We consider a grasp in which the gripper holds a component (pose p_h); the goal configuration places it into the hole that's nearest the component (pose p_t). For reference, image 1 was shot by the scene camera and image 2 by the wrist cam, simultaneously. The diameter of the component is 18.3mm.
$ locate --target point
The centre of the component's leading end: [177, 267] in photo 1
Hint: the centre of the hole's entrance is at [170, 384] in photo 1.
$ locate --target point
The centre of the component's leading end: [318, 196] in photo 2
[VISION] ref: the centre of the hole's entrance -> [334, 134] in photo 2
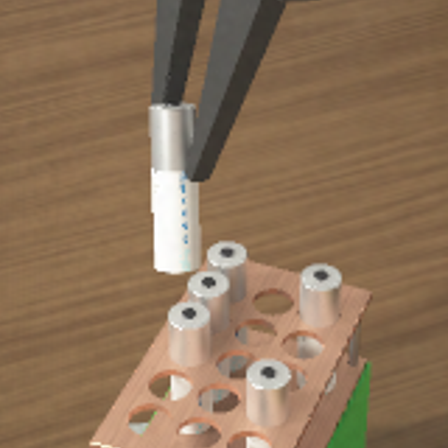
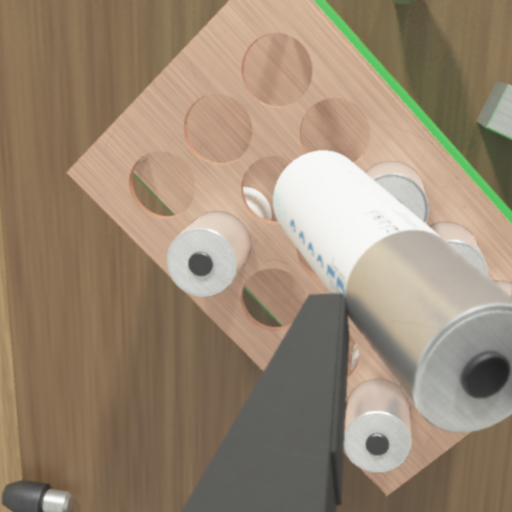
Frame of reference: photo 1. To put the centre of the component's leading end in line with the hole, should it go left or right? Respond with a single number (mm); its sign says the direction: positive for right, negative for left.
-5.2

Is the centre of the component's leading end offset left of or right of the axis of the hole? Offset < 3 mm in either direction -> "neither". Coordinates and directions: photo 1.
Right

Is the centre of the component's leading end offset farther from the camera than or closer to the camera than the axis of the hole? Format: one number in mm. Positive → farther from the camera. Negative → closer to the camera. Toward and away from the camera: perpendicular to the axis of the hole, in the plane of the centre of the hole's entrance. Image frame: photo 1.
2.9

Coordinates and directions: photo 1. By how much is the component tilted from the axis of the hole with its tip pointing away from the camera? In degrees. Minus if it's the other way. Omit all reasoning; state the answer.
-25

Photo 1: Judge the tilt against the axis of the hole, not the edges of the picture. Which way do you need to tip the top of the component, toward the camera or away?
toward

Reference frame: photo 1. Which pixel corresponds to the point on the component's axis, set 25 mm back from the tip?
[176, 206]

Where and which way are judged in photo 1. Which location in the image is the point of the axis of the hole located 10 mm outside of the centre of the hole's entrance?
[169, 368]

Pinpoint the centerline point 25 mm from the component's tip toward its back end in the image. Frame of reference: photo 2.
[364, 246]

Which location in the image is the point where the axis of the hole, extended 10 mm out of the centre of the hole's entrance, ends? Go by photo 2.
[332, 137]

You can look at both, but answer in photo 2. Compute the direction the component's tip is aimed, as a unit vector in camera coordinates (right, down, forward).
[-0.30, -0.43, 0.85]

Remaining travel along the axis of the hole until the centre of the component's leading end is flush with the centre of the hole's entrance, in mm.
62.7 mm

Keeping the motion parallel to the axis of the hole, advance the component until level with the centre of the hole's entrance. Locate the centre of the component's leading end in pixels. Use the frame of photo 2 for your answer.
[337, 156]

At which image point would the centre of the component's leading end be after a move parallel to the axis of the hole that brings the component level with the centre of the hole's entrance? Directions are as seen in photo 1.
[182, 379]

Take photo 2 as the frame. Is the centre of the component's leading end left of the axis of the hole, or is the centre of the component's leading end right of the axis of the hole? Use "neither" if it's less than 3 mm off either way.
neither
